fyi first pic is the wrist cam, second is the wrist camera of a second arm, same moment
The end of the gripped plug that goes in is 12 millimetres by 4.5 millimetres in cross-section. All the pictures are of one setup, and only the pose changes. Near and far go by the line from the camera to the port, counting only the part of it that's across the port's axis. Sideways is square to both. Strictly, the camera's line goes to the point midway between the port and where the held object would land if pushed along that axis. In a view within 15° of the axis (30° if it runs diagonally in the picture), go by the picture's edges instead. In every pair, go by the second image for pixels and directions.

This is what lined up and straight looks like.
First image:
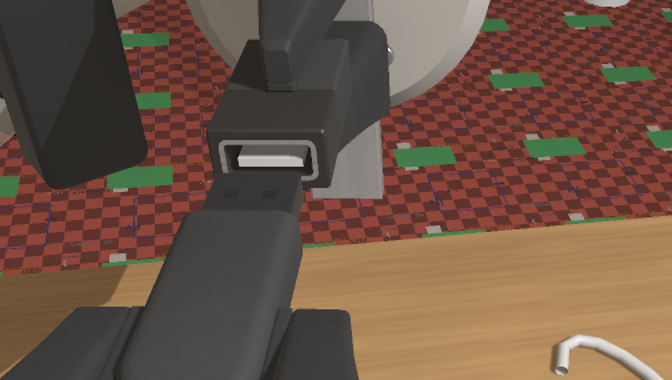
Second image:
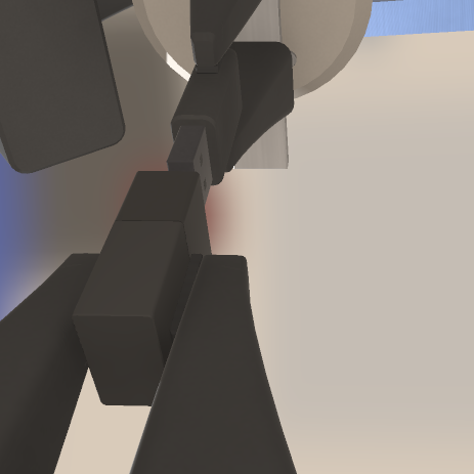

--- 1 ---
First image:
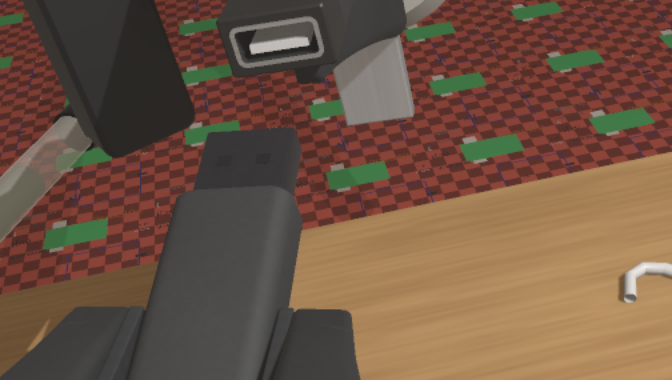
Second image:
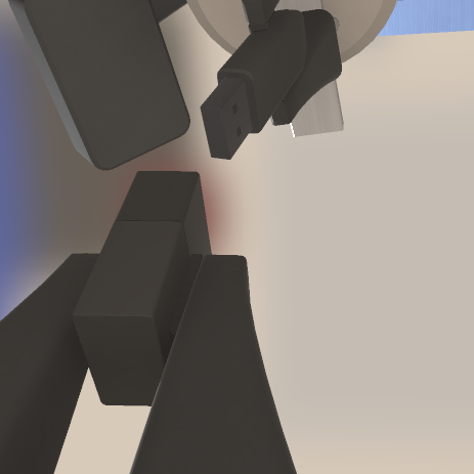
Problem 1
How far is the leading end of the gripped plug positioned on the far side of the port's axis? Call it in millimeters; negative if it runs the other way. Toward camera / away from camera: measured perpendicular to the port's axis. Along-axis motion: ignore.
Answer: 1

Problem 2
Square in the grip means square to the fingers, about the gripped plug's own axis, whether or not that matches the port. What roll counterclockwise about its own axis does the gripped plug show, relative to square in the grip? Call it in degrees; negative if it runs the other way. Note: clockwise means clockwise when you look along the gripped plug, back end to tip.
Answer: 6
